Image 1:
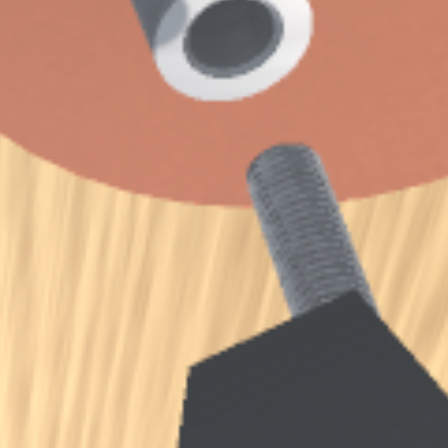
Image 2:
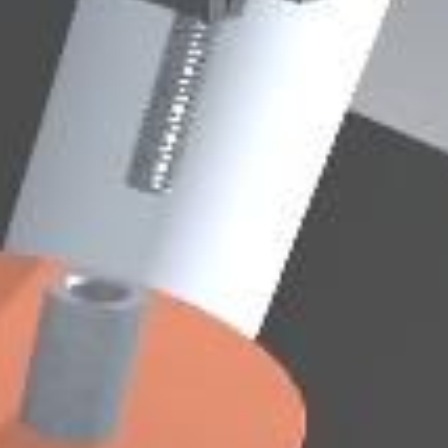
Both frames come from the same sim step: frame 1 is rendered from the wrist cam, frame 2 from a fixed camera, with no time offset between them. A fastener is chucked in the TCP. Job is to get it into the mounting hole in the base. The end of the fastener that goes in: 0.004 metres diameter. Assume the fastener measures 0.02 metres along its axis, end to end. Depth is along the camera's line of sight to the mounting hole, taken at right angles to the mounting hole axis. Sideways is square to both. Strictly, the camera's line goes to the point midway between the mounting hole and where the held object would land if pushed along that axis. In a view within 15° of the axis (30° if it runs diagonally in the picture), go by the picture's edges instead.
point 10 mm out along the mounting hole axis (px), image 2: [122, 180]
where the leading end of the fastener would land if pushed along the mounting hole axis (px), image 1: [238, 72]
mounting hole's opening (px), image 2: [97, 288]
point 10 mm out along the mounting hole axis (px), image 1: [280, 140]
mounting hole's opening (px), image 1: [233, 36]
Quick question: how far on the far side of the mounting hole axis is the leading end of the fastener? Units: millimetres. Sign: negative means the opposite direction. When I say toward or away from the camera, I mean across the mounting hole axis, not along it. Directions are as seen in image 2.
1.4
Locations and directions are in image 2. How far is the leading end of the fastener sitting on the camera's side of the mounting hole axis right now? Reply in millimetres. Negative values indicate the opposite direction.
-1.4
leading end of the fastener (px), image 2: [148, 184]
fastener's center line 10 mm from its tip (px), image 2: [183, 71]
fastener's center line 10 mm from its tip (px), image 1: [328, 296]
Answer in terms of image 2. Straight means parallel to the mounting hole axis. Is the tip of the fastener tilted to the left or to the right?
The tip is tilted to the left.
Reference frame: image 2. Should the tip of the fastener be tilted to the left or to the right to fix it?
The tip should be tilted to the right.
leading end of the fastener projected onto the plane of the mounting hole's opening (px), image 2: [124, 286]
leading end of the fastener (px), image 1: [282, 170]
